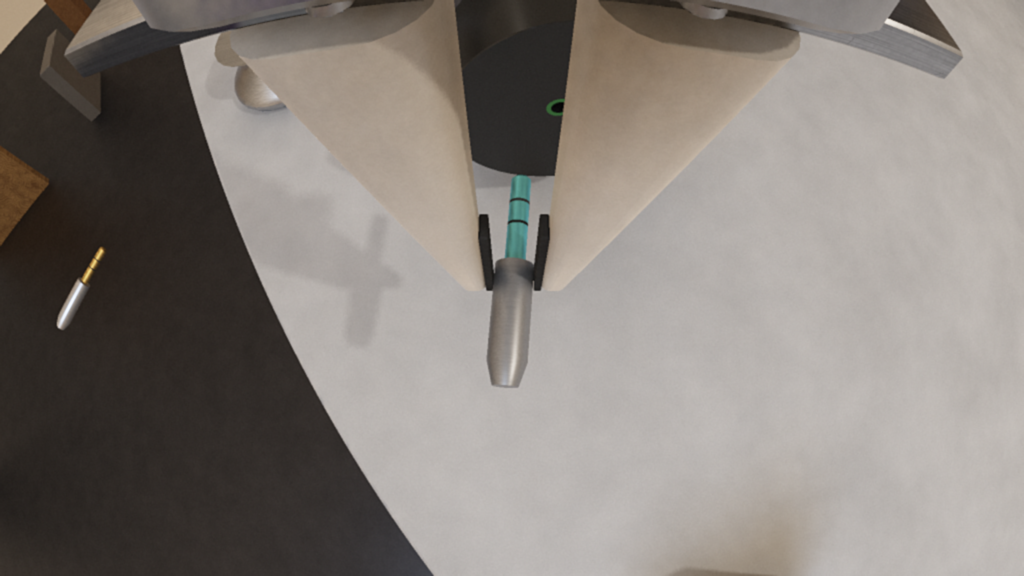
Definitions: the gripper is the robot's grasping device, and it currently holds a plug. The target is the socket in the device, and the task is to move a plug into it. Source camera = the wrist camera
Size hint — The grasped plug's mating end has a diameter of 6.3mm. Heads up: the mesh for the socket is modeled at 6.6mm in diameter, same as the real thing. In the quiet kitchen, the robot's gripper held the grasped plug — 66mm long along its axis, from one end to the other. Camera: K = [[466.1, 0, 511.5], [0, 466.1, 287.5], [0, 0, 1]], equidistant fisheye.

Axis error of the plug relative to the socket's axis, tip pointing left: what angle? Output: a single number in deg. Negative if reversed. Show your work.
Tip at (521,178)
50 mm back along its center line: (509,331)
If it were straight, that would be at (541,331)
The difference has a component of 31.4 px left
At about 3.51 px/mm, that's 31.4 / 3.51 = 8.9 mm
Its rear end leans asin(8.9 / 50) = 10° that way, so its tip points right
Answer: -10
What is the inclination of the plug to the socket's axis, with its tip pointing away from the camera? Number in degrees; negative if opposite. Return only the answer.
3
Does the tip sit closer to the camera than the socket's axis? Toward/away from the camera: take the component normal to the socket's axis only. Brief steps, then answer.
Tip at (521,178), socket at (559,107)
Gap along the axis ≈ 32.2 mm
Pushed straight in, it lands at (510,102)
Its miss has a component of 13.4 px closer to the camera
Scale that way ≈ 1.7 px/mm
Offset = 13.4 / 1.7 = 7.9 mm
Answer: yes
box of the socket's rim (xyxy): [550, 101, 568, 112]
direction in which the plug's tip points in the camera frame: [0.08, -0.95, 0.31]
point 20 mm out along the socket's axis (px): (568,151)
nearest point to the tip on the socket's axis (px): (574,181)
